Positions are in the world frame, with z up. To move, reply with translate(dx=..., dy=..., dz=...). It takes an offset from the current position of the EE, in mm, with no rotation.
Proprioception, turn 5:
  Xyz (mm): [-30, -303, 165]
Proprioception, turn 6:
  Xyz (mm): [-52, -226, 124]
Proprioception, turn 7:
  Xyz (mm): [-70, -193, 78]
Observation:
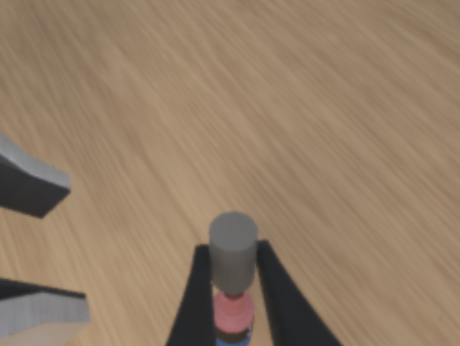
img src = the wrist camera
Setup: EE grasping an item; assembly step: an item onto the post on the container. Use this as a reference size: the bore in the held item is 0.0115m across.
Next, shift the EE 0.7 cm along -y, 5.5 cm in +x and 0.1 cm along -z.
translate(dx=55, dy=-7, dz=-1)
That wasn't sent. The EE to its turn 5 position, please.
translate(dx=40, dy=-110, dz=87)
